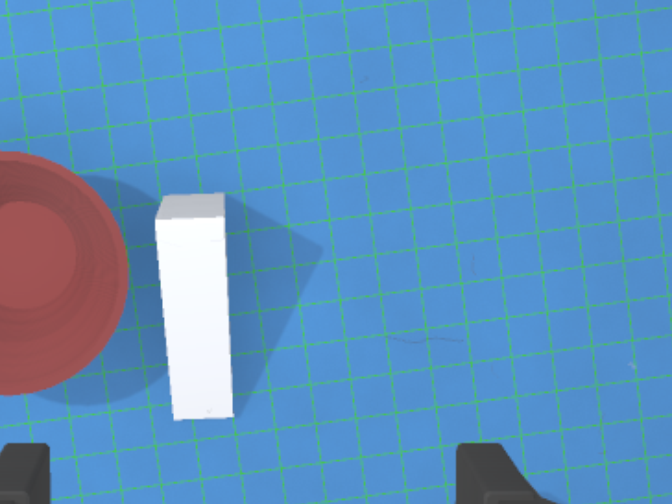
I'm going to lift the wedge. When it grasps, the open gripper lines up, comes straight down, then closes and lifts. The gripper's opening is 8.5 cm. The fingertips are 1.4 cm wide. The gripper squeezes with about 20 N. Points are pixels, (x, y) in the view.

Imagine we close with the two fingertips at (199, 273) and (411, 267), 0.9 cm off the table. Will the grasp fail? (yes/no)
yes
